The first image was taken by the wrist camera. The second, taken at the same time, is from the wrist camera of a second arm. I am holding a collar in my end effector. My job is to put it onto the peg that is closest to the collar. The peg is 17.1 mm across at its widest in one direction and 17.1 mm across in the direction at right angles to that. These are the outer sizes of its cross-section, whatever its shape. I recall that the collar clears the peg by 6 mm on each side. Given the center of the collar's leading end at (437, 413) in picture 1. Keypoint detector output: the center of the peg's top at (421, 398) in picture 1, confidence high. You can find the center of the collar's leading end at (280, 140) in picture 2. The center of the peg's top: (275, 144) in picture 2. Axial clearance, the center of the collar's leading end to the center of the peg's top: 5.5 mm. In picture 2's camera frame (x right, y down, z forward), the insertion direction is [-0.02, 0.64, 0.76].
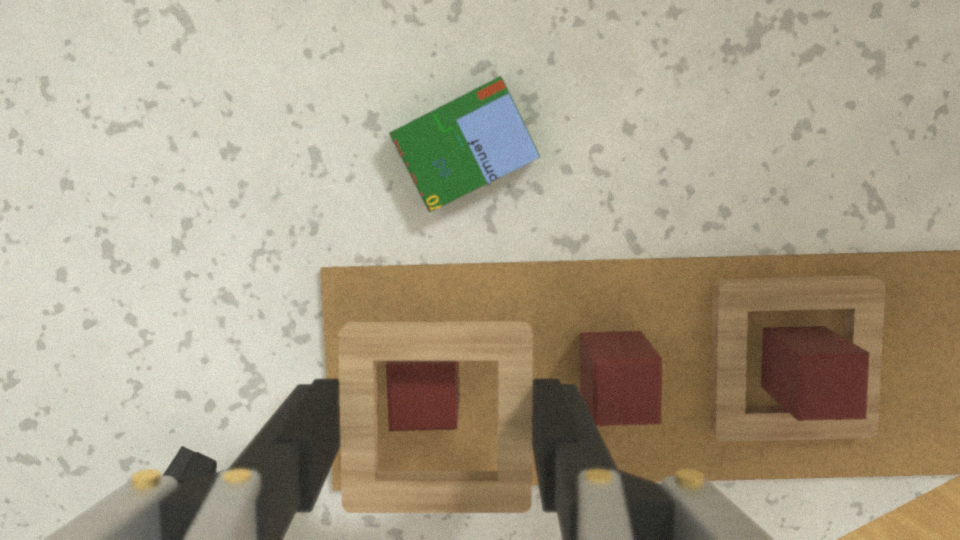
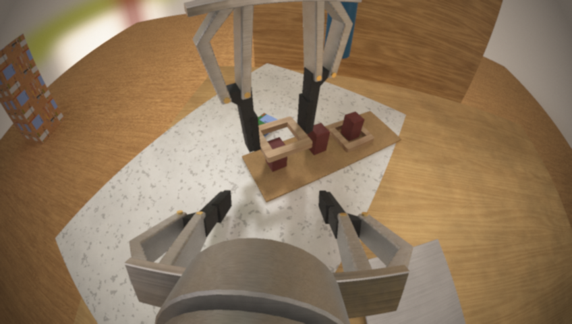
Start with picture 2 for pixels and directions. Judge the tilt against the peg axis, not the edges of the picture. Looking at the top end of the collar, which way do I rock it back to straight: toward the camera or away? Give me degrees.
Toward the camera, 2°

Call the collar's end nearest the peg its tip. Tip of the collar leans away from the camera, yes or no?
No

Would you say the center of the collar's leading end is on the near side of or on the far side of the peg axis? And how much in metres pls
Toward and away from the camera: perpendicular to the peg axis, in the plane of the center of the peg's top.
Far side, 0.0001 m

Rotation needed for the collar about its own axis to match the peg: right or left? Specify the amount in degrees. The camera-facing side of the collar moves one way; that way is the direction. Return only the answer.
Right, 2°

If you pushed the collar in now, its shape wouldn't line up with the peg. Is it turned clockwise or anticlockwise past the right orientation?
It's turned clockwise past it.

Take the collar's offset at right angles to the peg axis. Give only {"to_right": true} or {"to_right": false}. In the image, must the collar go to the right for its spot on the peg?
{"to_right": false}

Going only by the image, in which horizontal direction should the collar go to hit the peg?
Leftward
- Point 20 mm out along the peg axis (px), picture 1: (415, 426)
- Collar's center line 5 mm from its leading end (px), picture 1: (436, 419)
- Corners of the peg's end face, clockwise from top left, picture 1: (389, 370), (450, 368), (452, 427), (392, 428)
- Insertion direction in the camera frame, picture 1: [0.00, -0.17, 0.99]
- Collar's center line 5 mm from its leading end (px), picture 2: (280, 136)
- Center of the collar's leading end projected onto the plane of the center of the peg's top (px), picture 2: (280, 144)
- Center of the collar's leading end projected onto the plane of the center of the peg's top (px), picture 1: (438, 405)
